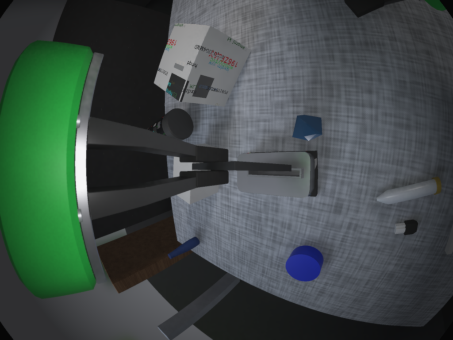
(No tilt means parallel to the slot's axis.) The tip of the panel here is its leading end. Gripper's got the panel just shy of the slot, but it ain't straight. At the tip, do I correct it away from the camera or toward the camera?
Away
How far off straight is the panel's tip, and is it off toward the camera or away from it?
15°, toward the camera
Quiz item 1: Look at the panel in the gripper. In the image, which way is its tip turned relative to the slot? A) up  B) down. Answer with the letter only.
B
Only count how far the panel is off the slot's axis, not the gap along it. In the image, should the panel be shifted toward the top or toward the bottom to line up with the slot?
Toward the bottom
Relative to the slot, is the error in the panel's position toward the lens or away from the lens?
Toward the lens
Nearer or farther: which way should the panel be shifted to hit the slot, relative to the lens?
Farther
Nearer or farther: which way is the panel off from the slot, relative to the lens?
Nearer
